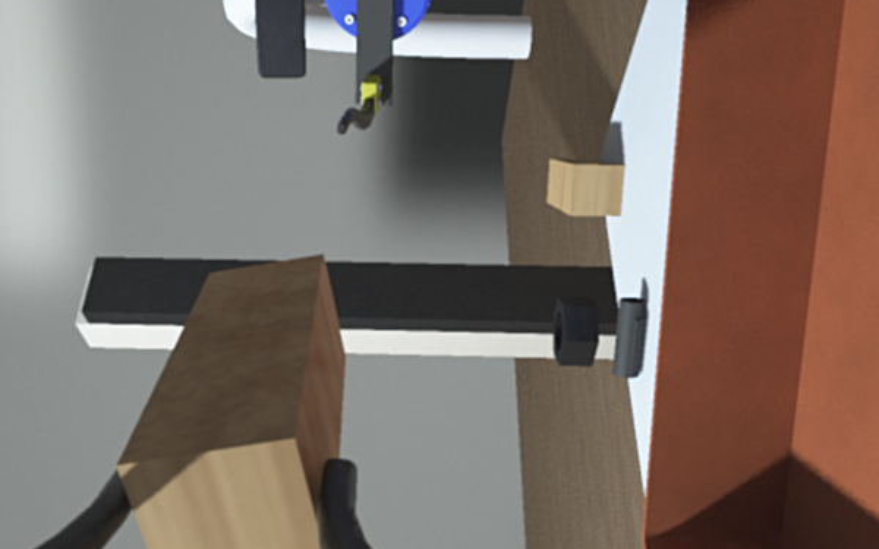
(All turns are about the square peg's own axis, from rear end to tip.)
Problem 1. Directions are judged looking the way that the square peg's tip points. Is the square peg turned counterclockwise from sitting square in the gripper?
yes
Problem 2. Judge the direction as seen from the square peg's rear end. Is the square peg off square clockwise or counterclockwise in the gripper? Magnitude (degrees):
counterclockwise, 10 degrees
